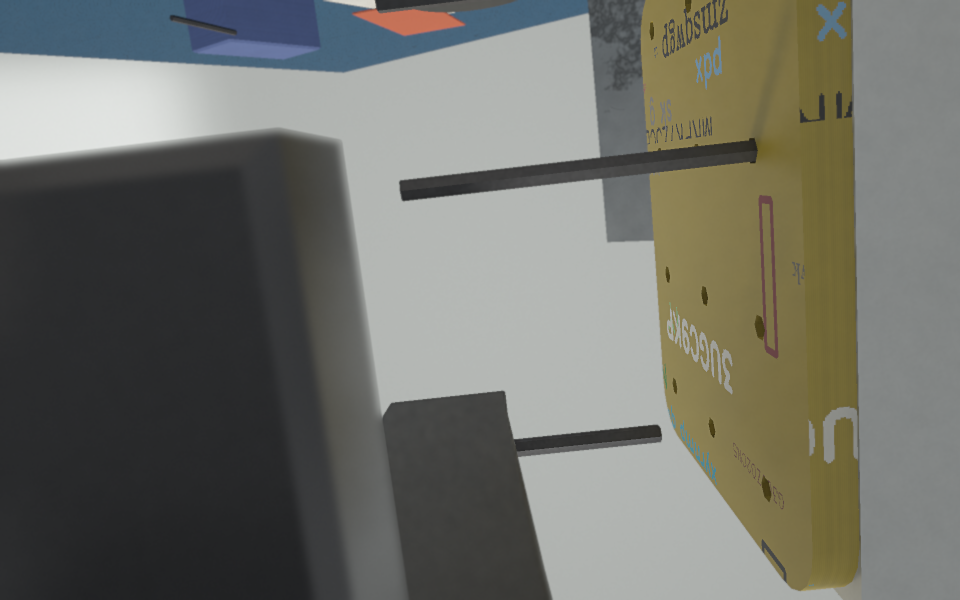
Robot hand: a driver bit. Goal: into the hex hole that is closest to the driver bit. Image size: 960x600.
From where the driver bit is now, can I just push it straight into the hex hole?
Yes. It's lined up and straight, so push it straight in.
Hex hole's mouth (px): (711, 427)
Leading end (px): (660, 433)
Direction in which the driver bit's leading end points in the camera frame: [0.99, -0.11, -0.03]
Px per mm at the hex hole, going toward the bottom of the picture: 5.4
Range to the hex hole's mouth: 14.5 cm
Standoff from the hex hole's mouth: 10 mm
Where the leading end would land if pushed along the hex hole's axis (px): (711, 427)
